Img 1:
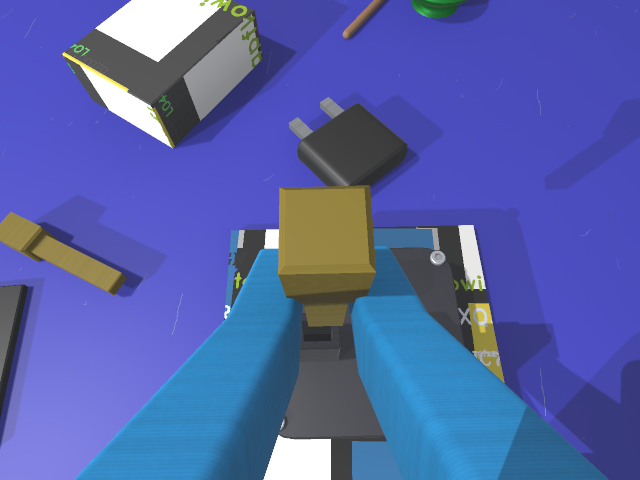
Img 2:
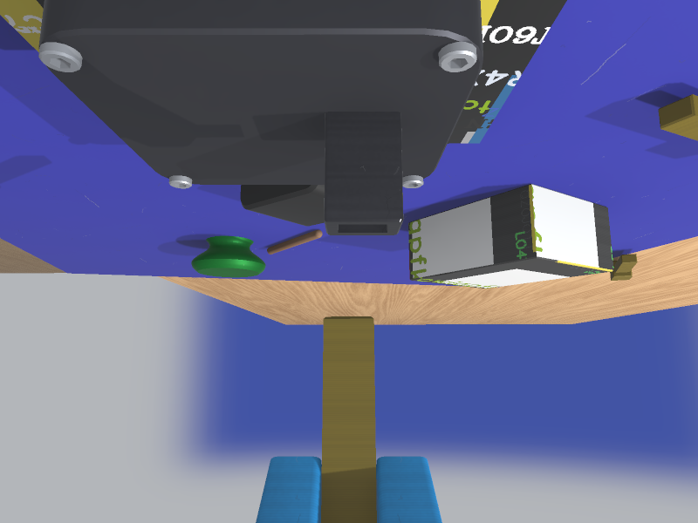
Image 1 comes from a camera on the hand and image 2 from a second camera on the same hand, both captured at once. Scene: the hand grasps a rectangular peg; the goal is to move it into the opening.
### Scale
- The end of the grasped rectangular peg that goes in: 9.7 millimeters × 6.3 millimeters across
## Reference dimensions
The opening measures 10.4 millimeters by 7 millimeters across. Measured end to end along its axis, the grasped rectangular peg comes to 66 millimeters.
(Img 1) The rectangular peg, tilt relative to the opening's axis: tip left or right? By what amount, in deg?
0°
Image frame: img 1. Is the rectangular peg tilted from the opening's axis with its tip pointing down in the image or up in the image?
Up
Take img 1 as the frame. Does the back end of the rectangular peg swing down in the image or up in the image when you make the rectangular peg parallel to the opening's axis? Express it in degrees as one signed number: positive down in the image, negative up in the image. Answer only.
-4
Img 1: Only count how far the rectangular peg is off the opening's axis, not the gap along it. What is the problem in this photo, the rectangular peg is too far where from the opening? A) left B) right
B
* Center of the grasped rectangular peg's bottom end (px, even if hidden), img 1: (325, 315)
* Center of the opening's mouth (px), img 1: (316, 330)
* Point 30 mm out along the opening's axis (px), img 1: (314, 303)
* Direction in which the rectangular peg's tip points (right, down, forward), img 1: [0.01, 0.36, 0.93]
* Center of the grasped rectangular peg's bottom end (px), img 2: (348, 318)
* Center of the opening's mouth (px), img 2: (363, 228)
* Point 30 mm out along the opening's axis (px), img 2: (363, 378)
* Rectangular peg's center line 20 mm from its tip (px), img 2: (348, 423)
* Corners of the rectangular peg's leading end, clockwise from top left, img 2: (326, 316), (371, 316), (370, 320), (327, 320)
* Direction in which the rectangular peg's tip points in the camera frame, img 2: [0.00, -0.97, 0.26]
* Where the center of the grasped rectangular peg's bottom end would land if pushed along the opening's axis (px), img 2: (348, 228)
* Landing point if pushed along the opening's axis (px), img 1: (325, 330)
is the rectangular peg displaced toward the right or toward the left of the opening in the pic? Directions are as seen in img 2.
toward the left
